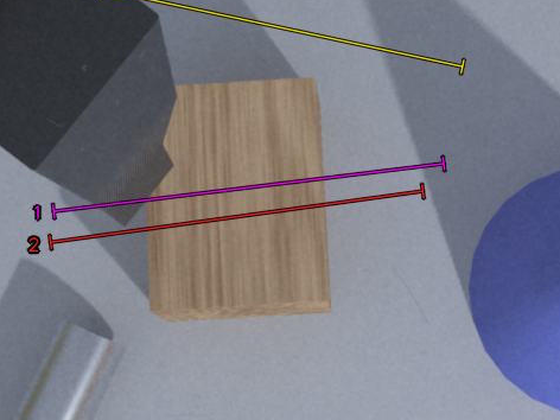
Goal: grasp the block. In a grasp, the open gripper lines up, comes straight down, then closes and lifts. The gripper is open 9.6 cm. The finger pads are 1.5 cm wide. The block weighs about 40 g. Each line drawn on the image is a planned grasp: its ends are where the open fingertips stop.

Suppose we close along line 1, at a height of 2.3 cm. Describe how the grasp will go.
It's held firmly, and lifts cleanly.
